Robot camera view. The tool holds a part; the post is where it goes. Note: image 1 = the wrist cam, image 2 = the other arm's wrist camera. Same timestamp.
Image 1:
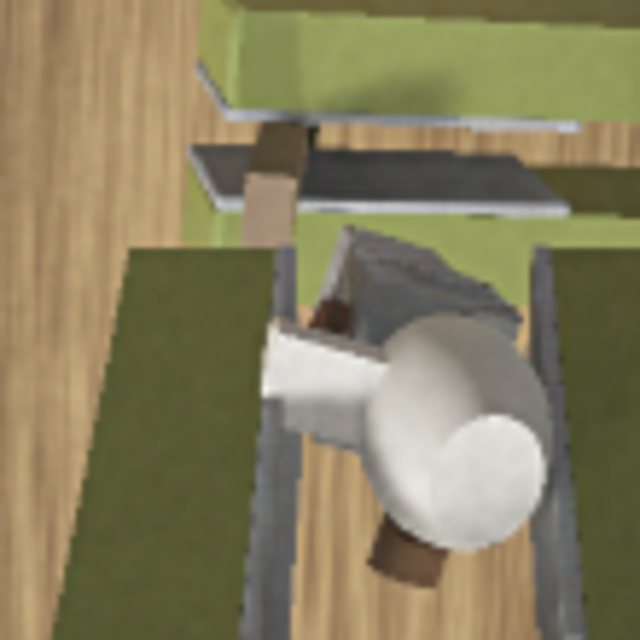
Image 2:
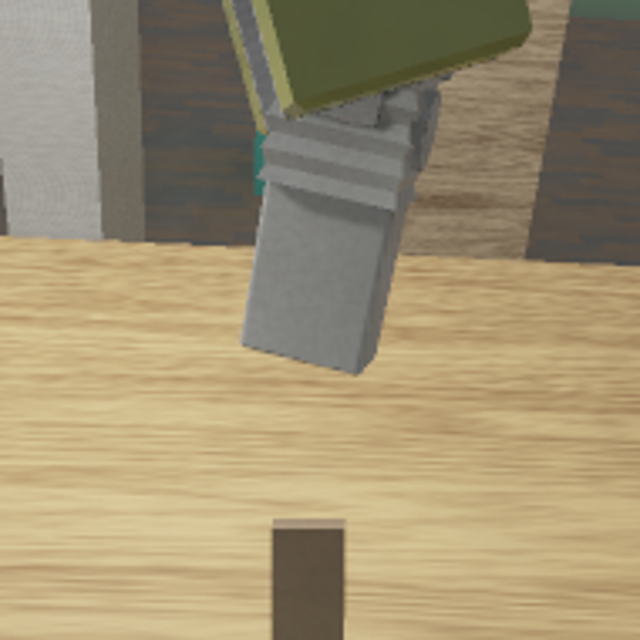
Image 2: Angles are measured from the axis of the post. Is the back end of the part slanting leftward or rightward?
It slants rightward.

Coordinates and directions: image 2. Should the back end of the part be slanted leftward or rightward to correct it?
It should be slanted leftward.

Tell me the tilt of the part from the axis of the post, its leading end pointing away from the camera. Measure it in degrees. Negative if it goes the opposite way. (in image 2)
7.8

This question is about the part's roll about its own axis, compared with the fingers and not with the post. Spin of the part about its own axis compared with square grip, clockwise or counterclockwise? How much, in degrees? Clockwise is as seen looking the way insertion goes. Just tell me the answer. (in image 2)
Clockwise, 18.4°

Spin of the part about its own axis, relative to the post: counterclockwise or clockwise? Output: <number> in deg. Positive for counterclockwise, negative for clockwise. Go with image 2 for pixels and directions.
-12.8

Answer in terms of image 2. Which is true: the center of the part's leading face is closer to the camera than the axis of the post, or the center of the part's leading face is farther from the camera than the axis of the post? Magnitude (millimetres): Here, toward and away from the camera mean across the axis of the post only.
Closer, 10.5 mm

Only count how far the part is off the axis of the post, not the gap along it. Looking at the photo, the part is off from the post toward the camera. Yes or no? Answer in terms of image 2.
Yes

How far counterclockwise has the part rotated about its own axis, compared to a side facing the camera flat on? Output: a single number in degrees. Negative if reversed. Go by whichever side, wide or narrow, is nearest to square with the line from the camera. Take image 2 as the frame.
-11.0
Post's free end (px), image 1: [267, 217]
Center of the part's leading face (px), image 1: [369, 305]
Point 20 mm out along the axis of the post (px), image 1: [252, 287]
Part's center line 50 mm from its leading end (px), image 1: [468, 452]
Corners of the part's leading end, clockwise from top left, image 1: [343, 221], [440, 251], [394, 388], [297, 360]
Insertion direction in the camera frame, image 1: [-0.02, -0.26, 0.96]
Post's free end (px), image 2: [308, 524]
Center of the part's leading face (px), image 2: [308, 352]
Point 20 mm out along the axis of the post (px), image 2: [310, 352]
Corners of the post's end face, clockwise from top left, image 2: [272, 518], [344, 519], [346, 529], [271, 529]
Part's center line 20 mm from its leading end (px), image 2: [346, 154]
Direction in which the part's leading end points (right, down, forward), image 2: [-0.19, 0.88, 0.43]
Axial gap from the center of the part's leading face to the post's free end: 21.2 mm
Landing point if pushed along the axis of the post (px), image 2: [307, 547]
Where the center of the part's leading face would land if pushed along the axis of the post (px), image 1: [373, 230]

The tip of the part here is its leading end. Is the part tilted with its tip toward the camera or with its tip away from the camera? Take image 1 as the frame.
It's tilted 10.5° with its tip away from the camera.

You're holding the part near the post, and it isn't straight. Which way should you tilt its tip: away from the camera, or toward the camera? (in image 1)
toward
